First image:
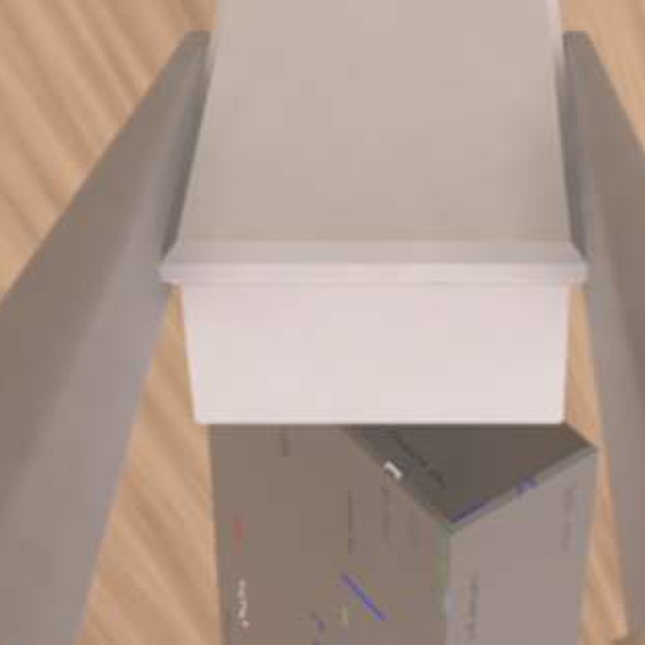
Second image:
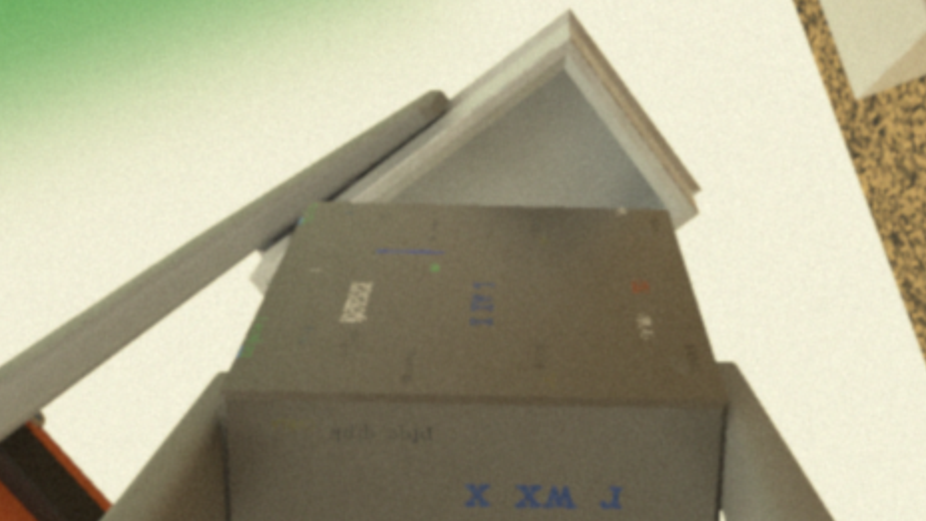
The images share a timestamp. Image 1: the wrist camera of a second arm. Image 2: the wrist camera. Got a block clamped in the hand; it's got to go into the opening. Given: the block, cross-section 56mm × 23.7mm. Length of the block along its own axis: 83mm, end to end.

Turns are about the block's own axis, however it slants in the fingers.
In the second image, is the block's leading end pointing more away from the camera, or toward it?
away

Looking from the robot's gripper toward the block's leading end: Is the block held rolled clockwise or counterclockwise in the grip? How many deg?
2 degrees clockwise

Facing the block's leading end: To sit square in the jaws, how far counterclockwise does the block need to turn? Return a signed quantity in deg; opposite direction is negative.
-2
